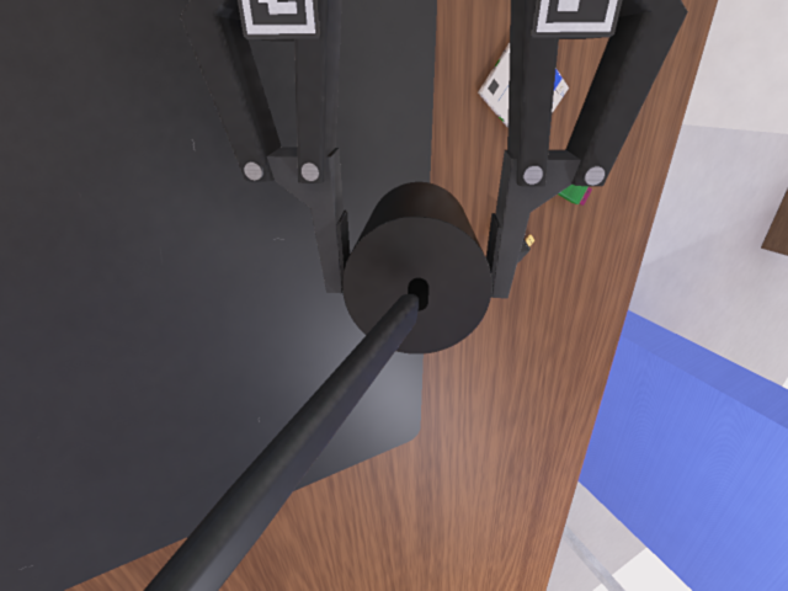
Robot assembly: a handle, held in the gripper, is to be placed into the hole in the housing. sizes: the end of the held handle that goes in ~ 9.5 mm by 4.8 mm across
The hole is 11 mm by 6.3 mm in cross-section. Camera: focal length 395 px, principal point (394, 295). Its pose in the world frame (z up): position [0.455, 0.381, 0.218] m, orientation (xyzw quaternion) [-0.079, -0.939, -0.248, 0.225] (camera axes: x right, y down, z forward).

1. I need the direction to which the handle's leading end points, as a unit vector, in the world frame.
[-0.78, 0.05, -0.63]
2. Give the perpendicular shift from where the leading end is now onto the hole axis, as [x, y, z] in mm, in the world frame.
[-0.7, 4.1, 1.0]
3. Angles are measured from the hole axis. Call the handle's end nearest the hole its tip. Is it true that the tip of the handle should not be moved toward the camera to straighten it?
Yes
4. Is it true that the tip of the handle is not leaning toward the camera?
No
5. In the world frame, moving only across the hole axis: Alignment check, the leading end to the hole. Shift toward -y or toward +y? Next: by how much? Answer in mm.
+y, 4 mm
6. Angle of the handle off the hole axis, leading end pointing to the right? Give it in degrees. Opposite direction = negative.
20
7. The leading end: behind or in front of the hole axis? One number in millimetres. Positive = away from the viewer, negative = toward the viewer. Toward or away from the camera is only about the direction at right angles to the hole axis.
-4
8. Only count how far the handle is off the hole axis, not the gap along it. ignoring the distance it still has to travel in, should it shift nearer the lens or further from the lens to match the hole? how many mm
further from the lens, 4 mm
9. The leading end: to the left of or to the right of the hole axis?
Left
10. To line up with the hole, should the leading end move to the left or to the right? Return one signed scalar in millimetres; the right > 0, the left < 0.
1
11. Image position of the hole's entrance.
(418, 294)
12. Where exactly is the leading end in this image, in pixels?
(413, 304)
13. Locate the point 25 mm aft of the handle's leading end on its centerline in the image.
(369, 357)
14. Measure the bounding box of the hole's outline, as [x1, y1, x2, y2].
[407, 277, 429, 311]
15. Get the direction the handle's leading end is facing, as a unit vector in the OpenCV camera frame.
[0.40, -0.43, 0.81]
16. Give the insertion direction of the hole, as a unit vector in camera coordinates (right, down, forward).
[0.06, -0.41, 0.91]
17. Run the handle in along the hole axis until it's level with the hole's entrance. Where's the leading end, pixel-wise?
(414, 282)
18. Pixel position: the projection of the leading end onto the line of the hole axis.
(417, 318)
